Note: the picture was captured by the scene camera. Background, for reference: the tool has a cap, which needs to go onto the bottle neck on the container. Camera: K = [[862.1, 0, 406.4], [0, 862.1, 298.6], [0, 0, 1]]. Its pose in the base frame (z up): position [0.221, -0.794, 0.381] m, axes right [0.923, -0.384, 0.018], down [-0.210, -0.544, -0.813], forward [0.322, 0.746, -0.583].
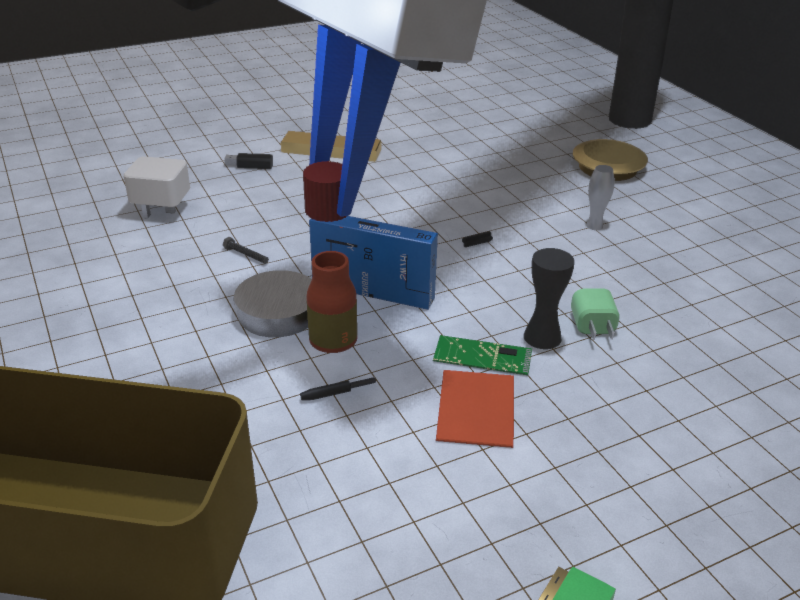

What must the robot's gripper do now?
It's lined up and straight, so guide it straight on.
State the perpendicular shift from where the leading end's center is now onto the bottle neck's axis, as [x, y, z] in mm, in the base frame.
[0.0, 0.0, 0.0]
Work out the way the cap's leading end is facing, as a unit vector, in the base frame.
[0.00, 0.00, -1.00]
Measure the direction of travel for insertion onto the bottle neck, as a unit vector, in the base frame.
[0.00, 0.00, -1.00]
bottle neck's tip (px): [330, 260]
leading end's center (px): [328, 210]
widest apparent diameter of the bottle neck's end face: 36 px
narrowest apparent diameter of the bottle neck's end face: 19 px
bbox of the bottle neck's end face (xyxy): [312, 250, 347, 270]
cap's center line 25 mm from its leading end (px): [326, 175]
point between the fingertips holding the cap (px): [328, 204]
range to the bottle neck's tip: 57.8 cm
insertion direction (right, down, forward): [-0.02, 0.81, 0.58]
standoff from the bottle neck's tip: 38.3 mm
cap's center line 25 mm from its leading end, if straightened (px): [326, 175]
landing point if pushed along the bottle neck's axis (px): [330, 260]
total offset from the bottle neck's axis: 0.0 mm
